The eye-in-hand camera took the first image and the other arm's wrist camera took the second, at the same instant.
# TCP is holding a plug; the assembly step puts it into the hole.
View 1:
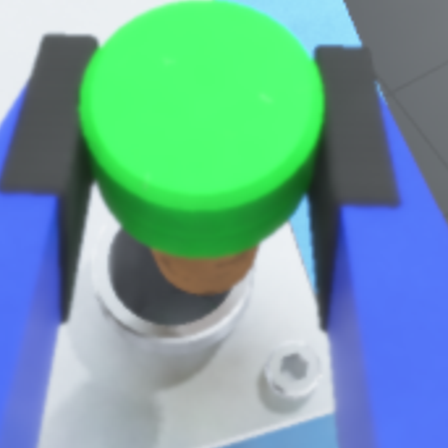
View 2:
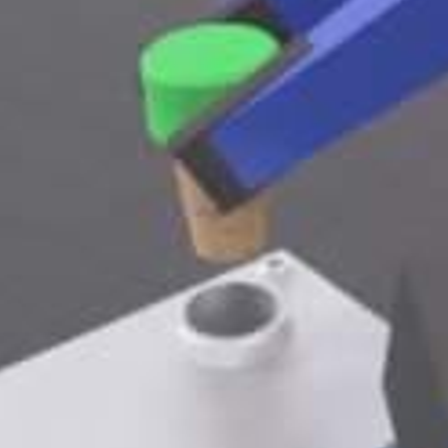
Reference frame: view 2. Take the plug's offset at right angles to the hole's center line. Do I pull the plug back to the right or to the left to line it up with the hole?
left

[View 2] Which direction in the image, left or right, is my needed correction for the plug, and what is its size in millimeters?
Left, 1.0 mm

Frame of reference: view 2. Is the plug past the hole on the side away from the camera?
Yes

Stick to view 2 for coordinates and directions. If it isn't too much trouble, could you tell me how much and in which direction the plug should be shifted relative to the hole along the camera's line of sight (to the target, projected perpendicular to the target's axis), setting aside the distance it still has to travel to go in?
4.4 mm toward the camera
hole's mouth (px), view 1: (173, 260)
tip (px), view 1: (206, 244)
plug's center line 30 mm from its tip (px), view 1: (202, 115)
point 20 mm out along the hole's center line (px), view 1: (166, 189)
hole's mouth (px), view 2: (231, 309)
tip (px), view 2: (230, 242)
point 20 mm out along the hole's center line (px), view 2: (219, 204)
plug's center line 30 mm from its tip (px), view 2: (212, 74)
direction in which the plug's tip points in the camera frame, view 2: [0.10, 0.85, 0.51]
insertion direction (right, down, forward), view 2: [0.11, 0.85, 0.51]
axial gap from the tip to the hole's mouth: 10.0 mm
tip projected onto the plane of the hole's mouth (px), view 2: (236, 293)
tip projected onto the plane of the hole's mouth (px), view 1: (207, 277)

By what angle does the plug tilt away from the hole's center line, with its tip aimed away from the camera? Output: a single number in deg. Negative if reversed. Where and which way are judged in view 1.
0
